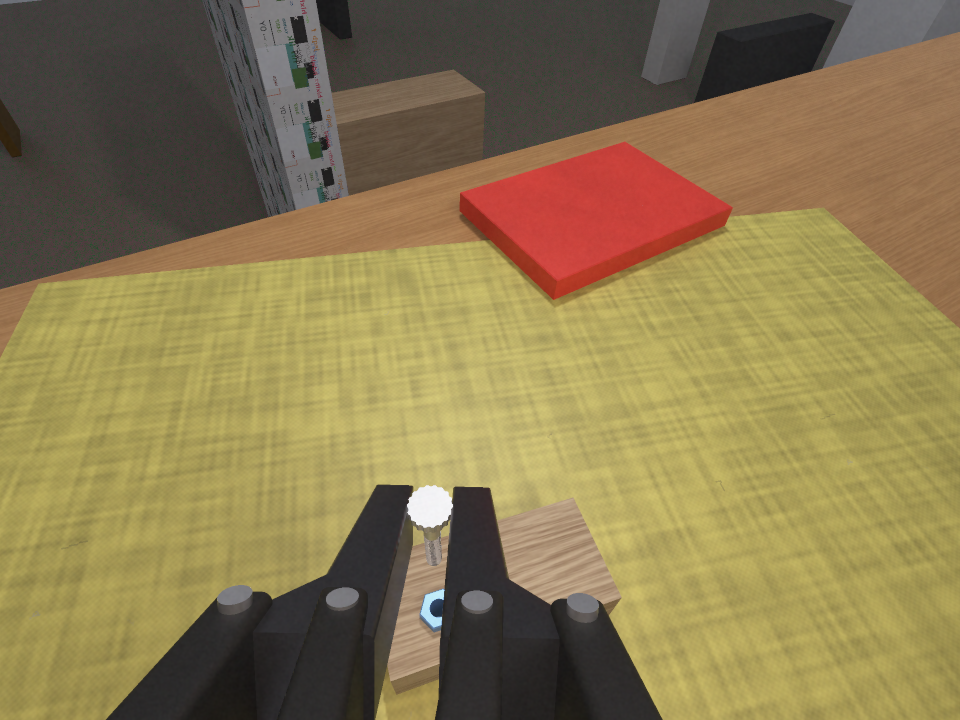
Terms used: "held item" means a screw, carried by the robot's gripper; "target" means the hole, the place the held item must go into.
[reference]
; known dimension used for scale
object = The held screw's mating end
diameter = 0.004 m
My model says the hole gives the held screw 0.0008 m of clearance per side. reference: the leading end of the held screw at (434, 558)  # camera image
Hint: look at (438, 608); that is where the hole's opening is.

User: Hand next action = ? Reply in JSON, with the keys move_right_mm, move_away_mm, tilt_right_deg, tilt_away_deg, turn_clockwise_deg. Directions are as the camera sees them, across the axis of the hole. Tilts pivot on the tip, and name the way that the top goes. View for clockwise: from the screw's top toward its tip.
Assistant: {"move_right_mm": 0.2, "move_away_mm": 0.2, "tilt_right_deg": 0, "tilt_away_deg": 0, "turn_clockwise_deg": 0}
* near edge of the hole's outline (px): (439, 617)
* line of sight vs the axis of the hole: 16°
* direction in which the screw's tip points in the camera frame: [-0.04, 0.66, 0.75]
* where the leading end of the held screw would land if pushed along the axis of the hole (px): (438, 608)
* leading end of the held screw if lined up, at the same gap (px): (434, 557)
